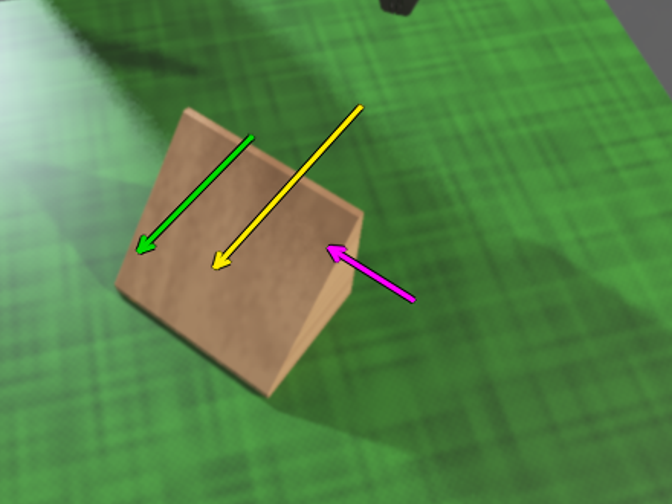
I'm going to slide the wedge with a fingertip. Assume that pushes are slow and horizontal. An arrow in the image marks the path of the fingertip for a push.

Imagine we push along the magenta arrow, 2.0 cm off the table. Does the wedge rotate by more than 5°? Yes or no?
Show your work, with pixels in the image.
The push goes from [412, 299] to [330, 248].
In the image, it goes mostly left.
The center of mass is at [243, 251]. Projected to the push's height, it's at [242, 242].
The push's line passes above the center of mass.
Pushing left, above the center of mass, turns it counterclockwise.
Answer: Yes
